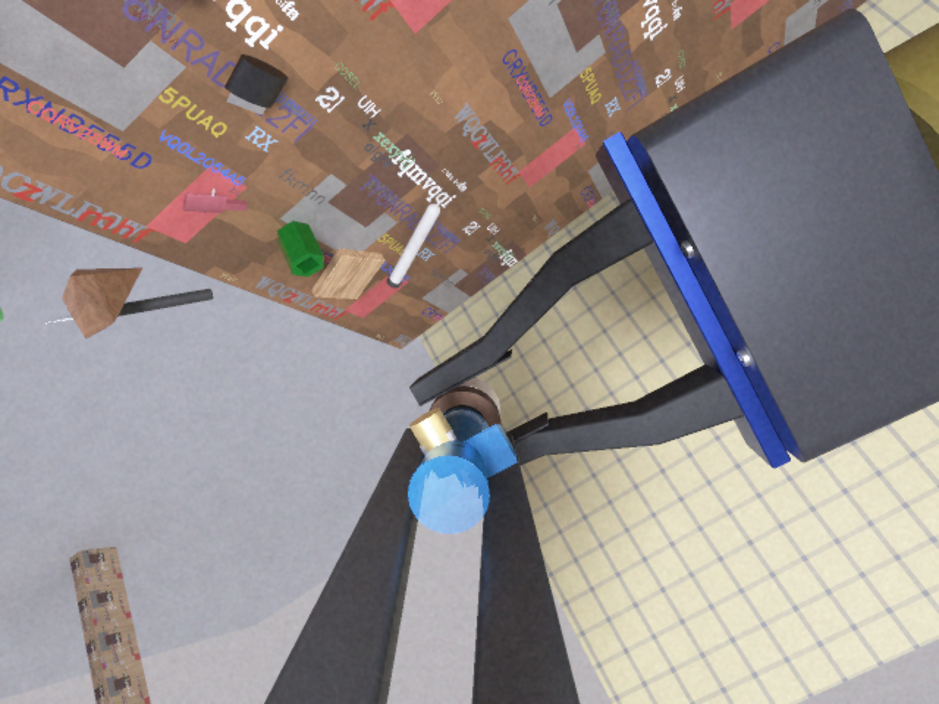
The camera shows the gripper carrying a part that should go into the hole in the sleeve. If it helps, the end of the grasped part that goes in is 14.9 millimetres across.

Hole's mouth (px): (462, 428)
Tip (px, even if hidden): (461, 431)
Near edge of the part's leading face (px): (466, 413)
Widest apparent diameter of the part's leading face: 37 px
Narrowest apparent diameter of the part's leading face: 35 px
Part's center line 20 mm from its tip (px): (457, 452)
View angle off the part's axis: 16°
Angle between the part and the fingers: 27°
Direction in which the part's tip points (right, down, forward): [0.04, -0.13, 0.99]
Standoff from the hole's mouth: 7.0 mm
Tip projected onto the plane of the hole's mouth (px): (463, 425)

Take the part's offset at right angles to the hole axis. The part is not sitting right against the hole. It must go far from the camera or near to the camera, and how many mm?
Far from the camera, by 1.3 mm.

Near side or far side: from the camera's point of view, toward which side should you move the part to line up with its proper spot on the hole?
Far side

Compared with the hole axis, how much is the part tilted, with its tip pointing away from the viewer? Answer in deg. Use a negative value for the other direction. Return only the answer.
0
